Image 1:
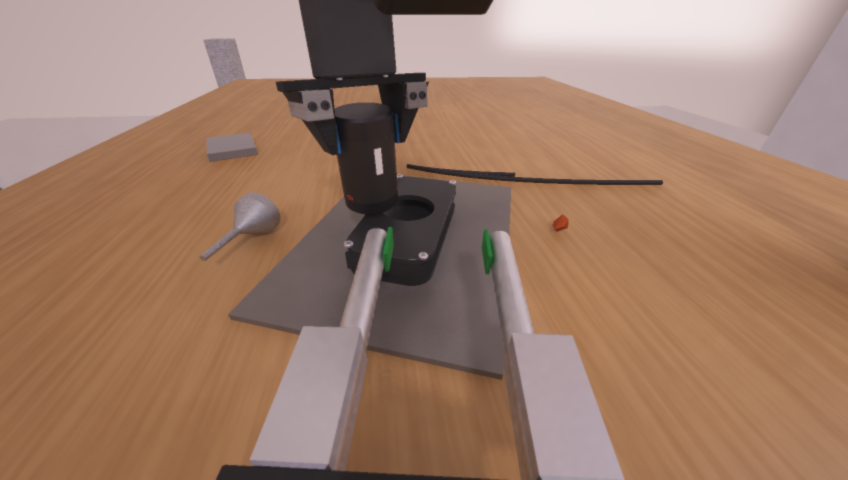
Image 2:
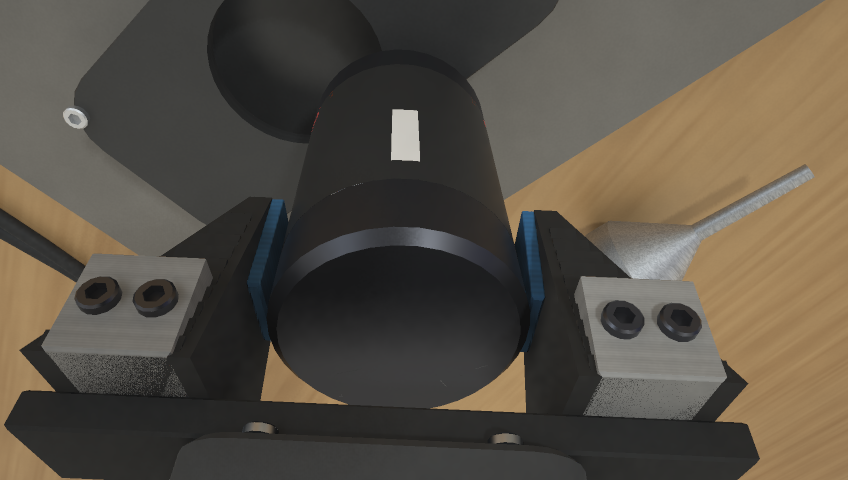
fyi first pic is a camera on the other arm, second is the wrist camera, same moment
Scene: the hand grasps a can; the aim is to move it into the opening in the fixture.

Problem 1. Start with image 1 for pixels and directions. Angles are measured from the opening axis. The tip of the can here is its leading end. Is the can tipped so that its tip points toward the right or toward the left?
Its tip points toward the right.

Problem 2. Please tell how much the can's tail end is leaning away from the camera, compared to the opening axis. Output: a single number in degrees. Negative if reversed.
-3

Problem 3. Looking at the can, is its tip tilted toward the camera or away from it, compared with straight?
away

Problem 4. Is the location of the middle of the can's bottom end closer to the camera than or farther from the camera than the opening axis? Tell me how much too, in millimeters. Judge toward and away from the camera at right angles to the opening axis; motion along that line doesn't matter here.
closer, 2.2 mm

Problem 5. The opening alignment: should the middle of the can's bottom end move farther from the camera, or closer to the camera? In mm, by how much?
farther, 2.2 mm

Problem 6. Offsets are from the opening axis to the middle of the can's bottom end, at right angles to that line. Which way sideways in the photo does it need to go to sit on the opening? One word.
right

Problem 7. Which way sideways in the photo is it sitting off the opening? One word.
left
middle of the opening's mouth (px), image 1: [408, 207]
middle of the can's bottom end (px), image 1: [372, 201]
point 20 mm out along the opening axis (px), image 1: [407, 186]
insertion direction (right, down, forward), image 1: [-0.01, 0.82, 0.57]
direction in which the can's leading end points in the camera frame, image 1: [0.01, 0.79, 0.61]
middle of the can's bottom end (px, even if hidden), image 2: [400, 127]
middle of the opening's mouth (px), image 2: [296, 67]
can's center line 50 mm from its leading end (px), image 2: [400, 241]
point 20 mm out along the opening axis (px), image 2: [281, 101]
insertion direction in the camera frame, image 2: [0.01, -0.64, 0.77]
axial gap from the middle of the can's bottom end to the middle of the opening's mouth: 8.3 mm
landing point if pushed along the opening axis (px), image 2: [401, 113]
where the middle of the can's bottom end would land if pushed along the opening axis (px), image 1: [373, 209]
